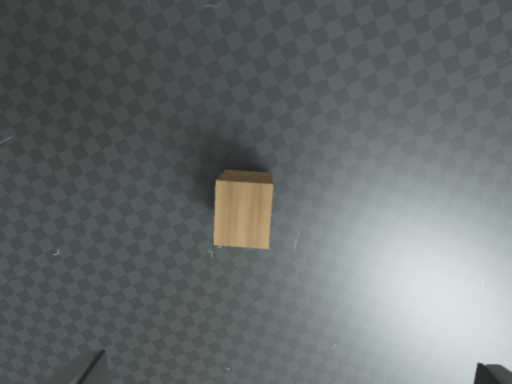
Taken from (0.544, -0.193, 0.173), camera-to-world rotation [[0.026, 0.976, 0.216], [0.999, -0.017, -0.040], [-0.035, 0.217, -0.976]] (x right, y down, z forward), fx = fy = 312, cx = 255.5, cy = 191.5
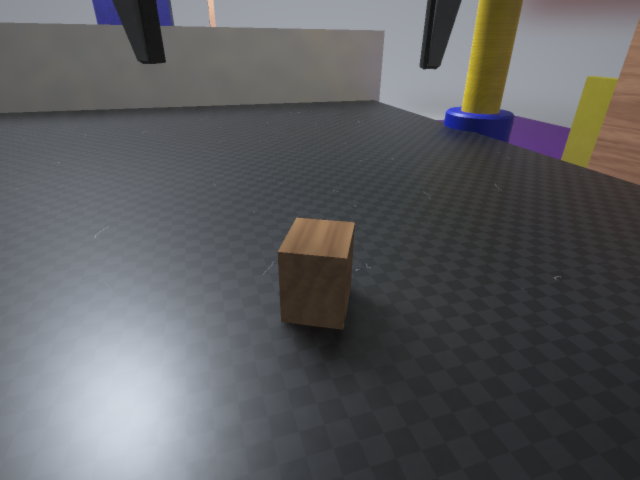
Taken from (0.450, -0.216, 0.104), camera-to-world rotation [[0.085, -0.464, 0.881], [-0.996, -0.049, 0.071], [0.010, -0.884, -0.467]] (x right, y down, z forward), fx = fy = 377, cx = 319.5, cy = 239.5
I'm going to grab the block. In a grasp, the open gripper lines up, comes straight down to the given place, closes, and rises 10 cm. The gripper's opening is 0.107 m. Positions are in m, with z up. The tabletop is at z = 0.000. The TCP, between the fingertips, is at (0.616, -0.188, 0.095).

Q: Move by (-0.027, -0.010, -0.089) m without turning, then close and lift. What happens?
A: It's held firmly, and lifts cleanly.
